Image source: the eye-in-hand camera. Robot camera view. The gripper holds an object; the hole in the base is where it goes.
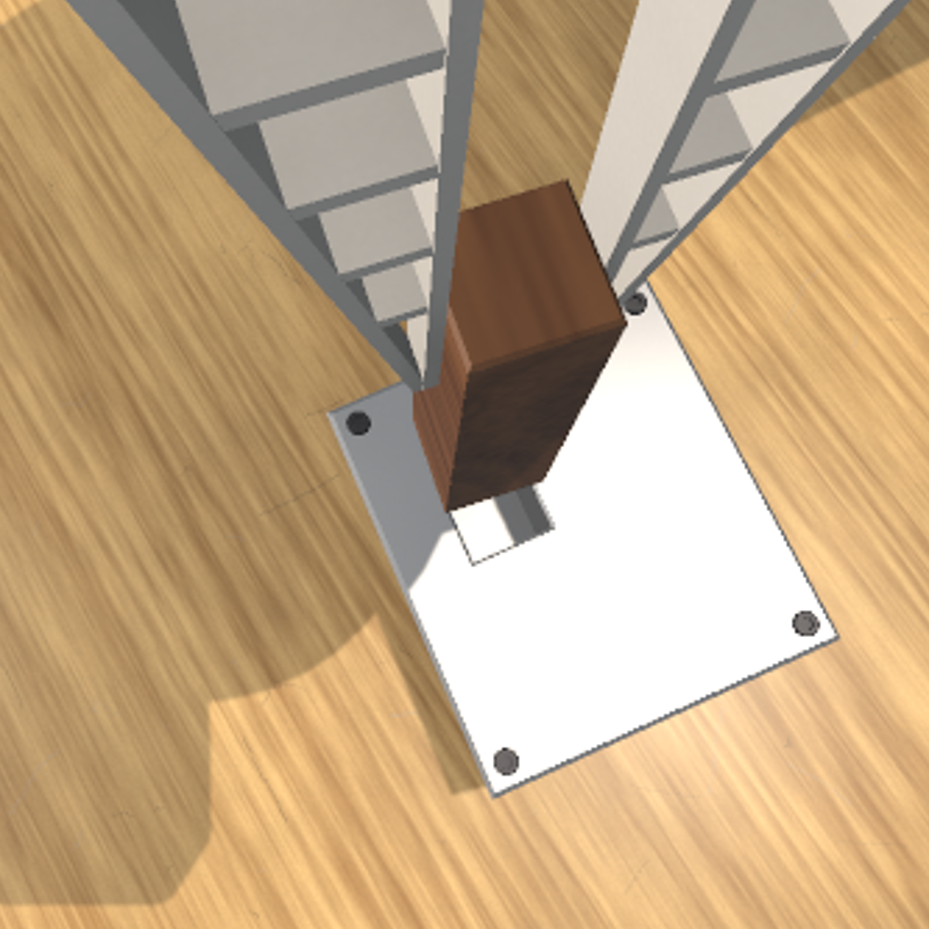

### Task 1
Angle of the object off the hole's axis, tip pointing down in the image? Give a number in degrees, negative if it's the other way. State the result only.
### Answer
+1

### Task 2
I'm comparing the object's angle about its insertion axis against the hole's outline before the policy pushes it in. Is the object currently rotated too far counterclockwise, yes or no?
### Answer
No.

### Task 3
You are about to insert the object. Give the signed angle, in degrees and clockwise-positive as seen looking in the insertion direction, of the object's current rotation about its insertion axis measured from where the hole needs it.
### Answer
+5°

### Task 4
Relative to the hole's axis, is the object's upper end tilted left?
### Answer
no

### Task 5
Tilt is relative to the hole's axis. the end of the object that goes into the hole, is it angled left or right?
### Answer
left

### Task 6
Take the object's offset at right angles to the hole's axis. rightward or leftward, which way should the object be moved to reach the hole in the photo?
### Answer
rightward

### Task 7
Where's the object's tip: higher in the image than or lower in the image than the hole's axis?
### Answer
higher

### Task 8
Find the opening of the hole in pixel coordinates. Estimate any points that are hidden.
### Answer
(494, 505)

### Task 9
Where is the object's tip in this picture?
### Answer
(477, 450)

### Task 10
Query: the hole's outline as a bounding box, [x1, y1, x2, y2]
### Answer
[438, 450, 552, 561]

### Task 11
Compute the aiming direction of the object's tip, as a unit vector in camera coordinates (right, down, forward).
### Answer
[0.00, 0.29, 0.96]

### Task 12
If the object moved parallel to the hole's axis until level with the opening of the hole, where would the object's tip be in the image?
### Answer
(475, 496)

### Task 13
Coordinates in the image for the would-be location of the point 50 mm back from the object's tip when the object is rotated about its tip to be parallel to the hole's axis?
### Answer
(480, 362)

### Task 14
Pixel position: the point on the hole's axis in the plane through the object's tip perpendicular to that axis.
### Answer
(501, 461)

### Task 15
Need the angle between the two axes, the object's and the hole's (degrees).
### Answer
3 deg
